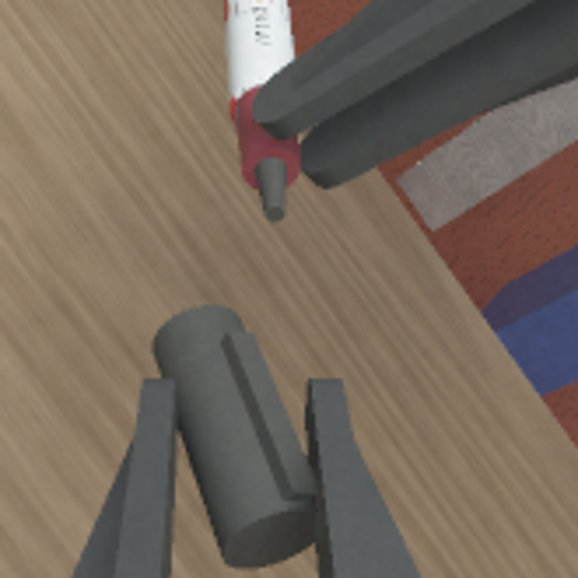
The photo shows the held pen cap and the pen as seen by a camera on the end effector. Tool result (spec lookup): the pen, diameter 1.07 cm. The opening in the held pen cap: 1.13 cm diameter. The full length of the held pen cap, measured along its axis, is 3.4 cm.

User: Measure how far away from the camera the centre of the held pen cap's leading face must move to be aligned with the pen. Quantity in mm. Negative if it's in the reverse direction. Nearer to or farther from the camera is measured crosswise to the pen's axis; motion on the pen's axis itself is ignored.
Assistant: -5.6
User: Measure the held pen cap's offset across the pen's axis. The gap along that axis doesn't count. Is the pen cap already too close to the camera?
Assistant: No
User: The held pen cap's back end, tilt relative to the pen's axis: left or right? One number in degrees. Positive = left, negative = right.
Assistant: -15.6
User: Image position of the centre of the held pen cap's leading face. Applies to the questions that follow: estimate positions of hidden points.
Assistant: [197, 336]
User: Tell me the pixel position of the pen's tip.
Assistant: [274, 214]
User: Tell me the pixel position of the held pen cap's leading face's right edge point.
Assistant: [241, 324]
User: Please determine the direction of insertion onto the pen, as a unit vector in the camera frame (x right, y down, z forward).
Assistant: [-0.03, -0.75, 0.67]
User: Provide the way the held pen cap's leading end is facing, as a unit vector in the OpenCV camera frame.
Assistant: [-0.30, -0.72, 0.62]
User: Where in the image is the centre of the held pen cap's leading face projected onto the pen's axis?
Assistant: [283, 306]
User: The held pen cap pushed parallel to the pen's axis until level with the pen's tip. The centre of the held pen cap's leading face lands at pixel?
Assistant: [195, 244]
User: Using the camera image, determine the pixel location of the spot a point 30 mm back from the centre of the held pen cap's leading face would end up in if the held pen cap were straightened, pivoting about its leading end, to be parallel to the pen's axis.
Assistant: [199, 517]
